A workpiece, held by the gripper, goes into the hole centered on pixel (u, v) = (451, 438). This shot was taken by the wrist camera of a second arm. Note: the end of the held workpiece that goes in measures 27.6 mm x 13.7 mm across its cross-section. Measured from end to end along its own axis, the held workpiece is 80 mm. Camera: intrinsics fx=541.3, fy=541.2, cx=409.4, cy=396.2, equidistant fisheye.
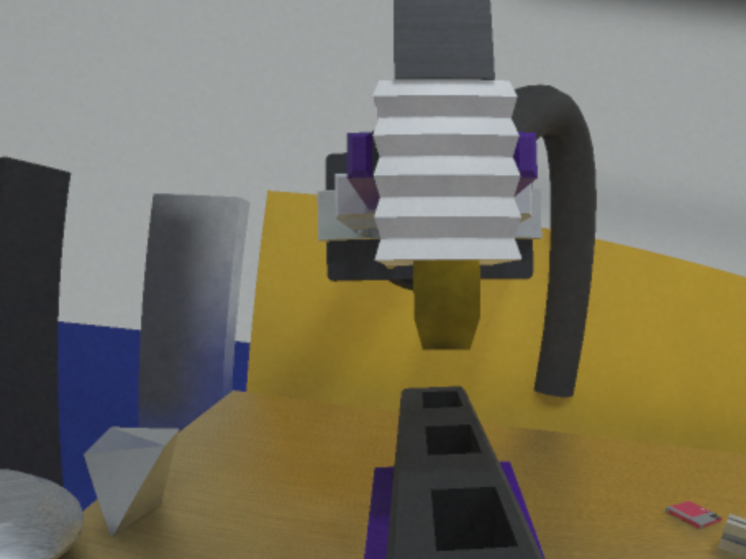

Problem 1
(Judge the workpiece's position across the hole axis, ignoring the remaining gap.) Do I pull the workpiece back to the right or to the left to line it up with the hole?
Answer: right
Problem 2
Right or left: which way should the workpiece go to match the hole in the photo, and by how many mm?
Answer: Right, 1.1 mm
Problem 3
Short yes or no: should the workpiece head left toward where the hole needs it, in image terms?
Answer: No
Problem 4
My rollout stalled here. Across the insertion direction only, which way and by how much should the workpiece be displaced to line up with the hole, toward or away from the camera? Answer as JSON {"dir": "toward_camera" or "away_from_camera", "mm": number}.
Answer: {"dir": "away_from_camera", "mm": 22.0}
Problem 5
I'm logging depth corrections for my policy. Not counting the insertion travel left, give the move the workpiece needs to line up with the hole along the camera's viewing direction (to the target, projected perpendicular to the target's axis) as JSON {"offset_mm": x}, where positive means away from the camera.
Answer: {"offset_mm": 22.0}
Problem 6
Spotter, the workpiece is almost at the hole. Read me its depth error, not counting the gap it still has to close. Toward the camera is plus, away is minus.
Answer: +22.0 mm
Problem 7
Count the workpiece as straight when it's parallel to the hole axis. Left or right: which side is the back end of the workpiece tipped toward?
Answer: Right
